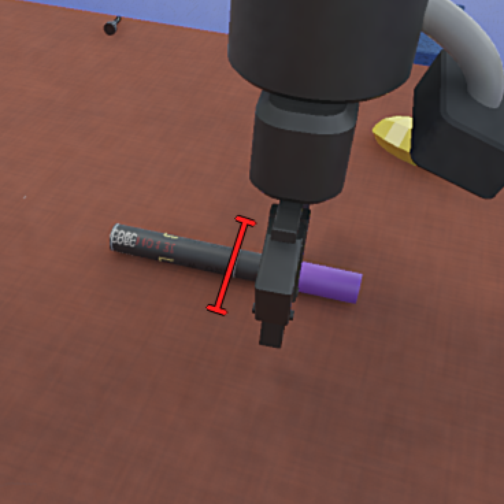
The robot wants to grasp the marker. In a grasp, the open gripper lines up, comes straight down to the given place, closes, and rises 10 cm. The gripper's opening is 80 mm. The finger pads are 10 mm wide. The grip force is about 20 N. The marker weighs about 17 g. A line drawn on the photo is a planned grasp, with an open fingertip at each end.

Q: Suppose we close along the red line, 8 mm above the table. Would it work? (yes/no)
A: yes
